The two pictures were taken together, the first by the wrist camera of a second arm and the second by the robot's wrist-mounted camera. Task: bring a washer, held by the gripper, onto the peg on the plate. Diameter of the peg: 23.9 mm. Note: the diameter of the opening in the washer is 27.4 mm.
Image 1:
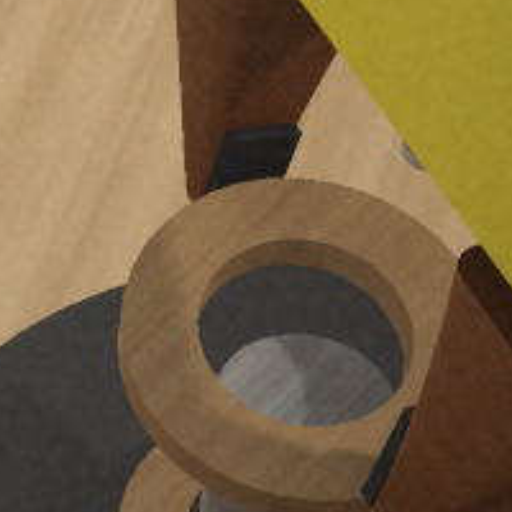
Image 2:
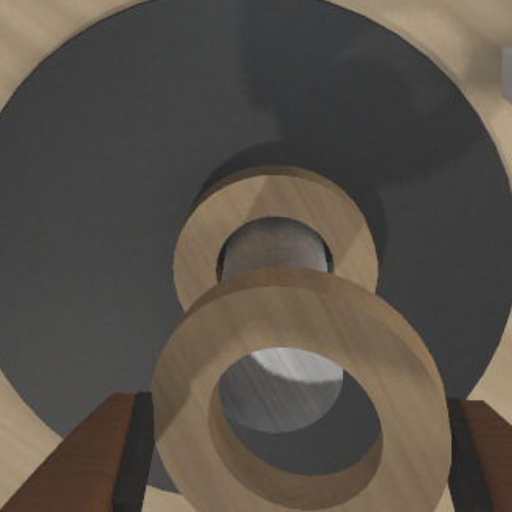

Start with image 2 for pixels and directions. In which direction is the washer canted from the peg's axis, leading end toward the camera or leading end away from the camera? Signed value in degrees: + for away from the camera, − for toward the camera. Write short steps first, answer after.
If it were straight, the washer would be seen about 41° from end-on
It's seen about 39° from end-on
Its rear end leans 41 - 39 = 2° toward the camera, so its leading end points away from the camera
Answer: 2
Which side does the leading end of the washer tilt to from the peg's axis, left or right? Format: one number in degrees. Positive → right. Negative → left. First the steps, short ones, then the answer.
Leading end at (298, 400)
10 mm back along its center line: (289, 448)
If it were straight, that would be at (301, 451)
The difference has a component of 11.9 px left
At about 6.72 px/mm, that's 11.9 / 6.72 = 1.8 mm
Its rear end leans asin(1.8 / 10) = 10° that way, so its leading end points right
Answer: 10
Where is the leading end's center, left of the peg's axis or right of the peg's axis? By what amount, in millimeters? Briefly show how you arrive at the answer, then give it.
Leading end at (298, 400), peg at (275, 373)
Gap along the axis ≈ 6.1 mm
Pushed straight on, it lands at (297, 373)
Its miss has a component of 22.2 px right
Scale that way ≈ 5.69 px/mm
Offset = 22.2 / 5.69 = 3.9 mm
Answer: Right, 3.9 mm
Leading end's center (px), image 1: (297, 353)
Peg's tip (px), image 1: (305, 404)
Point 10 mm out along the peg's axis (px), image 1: (314, 356)
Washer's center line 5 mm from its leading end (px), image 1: (303, 335)
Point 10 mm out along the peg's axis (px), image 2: (275, 418)
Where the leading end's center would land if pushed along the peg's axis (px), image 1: (292, 381)
